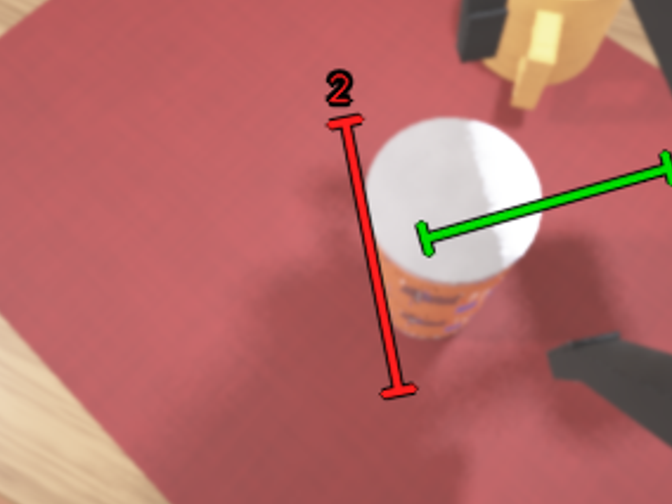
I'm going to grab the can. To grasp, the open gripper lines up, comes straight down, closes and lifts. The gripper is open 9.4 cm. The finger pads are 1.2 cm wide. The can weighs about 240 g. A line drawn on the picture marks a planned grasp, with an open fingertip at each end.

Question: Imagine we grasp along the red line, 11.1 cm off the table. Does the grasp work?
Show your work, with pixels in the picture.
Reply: Open fingertips: (345, 121) and (398, 391)
Way in: clear.
The fingers overlap it by 2.3 cm from their tips.
They meet a corner or a slope.
That's too steep for friction to hold.
Answer: No.
